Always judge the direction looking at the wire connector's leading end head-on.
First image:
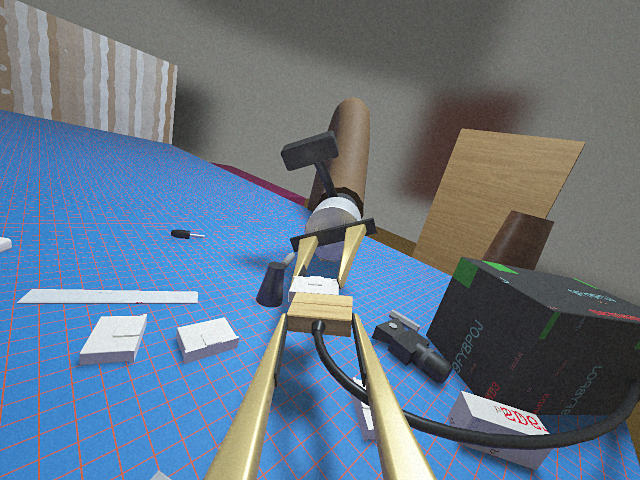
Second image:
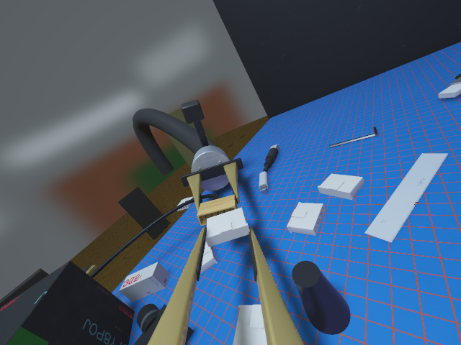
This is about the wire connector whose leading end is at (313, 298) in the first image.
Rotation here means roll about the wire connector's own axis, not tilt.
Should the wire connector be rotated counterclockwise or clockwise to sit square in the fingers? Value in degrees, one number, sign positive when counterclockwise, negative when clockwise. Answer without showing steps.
+19
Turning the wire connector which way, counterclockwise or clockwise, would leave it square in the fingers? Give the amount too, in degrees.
Counterclockwise, 19°
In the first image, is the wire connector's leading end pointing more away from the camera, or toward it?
Toward
